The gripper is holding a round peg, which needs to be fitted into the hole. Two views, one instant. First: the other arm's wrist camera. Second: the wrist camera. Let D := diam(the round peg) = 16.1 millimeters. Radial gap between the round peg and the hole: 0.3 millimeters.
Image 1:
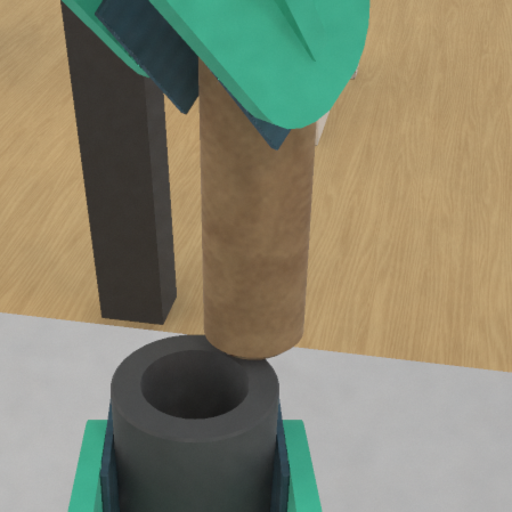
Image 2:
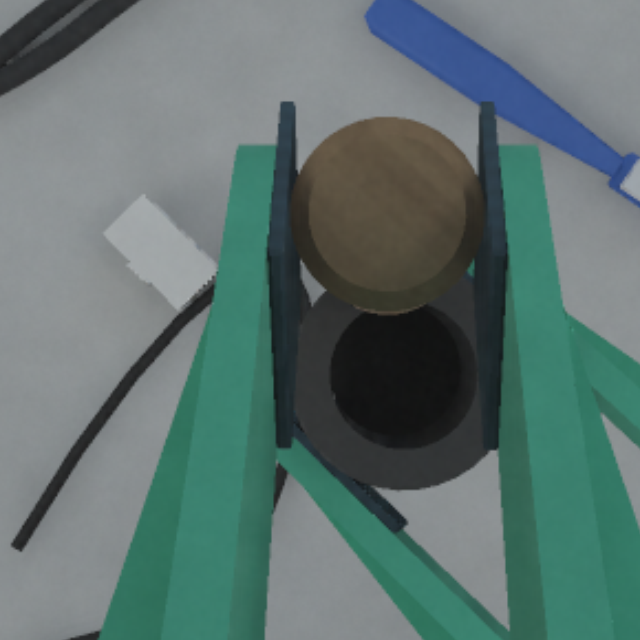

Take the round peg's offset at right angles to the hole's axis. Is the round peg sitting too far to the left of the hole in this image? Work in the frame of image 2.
Yes
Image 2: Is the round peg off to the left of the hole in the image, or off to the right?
It's off to the left.
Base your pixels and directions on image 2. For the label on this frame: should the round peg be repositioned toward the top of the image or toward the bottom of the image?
Bottom
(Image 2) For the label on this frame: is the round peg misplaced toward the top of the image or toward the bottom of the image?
Top
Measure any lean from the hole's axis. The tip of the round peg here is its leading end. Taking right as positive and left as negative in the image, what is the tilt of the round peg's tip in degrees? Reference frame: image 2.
2.1°
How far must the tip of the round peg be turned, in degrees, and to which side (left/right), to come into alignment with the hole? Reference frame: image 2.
2.1 degrees, left
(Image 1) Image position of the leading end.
[253, 336]
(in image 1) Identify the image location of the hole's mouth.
[194, 383]
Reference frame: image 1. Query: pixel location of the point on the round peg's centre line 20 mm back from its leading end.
[255, 225]
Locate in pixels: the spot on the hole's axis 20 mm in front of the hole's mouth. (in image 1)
[194, 271]
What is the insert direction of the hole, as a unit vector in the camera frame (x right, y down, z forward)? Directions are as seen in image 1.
[0.00, 0.76, 0.66]
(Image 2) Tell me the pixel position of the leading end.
[387, 244]
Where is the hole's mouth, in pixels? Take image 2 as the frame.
[403, 374]
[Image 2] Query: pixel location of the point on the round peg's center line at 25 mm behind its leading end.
[387, 232]
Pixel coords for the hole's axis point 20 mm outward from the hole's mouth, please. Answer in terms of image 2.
[412, 380]
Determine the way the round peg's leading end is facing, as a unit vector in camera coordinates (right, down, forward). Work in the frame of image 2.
[0.03, 0.09, 1.00]
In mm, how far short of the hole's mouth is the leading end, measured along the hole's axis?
0.4 mm
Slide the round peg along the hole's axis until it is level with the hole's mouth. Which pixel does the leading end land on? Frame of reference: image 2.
[387, 244]
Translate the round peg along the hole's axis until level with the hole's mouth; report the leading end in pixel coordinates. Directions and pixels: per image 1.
[253, 338]
